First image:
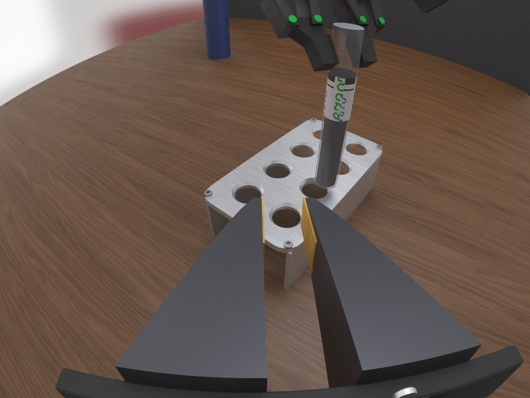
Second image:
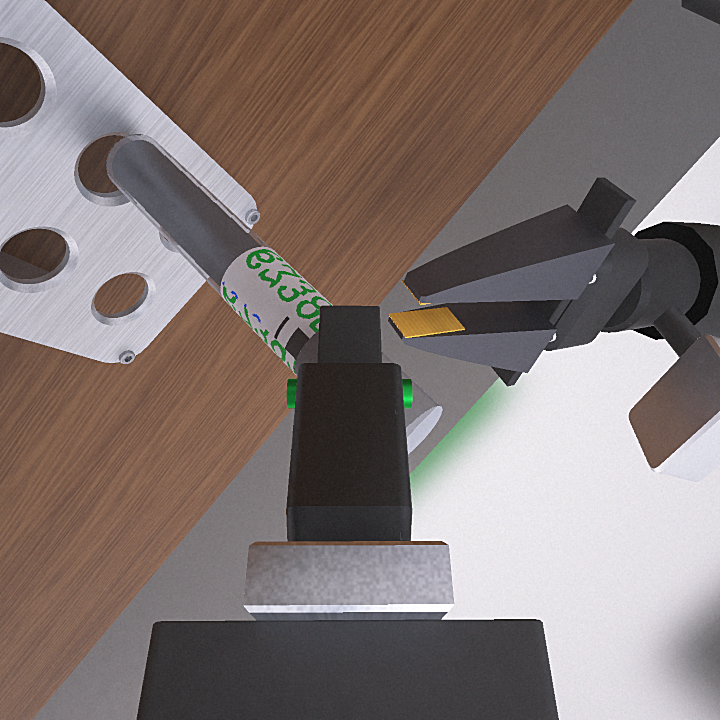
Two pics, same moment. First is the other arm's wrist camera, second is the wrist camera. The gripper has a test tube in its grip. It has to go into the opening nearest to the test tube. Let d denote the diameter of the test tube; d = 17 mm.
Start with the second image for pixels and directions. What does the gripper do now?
Shift the test tube 5.8 mm left and 4.1 mm away from the camera. Then push it straight in.
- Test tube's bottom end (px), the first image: (325, 182)
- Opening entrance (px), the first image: (315, 187)
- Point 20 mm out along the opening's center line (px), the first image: (317, 167)
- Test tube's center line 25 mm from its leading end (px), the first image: (330, 155)
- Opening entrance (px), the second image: (115, 170)
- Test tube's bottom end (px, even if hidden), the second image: (133, 161)
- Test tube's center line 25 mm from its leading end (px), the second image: (180, 207)
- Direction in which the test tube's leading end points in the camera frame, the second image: [-0.66, -0.64, 0.40]
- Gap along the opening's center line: 7.2 mm
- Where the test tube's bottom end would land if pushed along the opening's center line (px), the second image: (121, 148)
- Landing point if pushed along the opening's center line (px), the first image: (324, 189)
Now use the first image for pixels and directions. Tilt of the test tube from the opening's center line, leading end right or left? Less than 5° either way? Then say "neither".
neither
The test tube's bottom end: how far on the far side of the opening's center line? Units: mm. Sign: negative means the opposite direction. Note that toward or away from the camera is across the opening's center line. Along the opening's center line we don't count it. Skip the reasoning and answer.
0.0
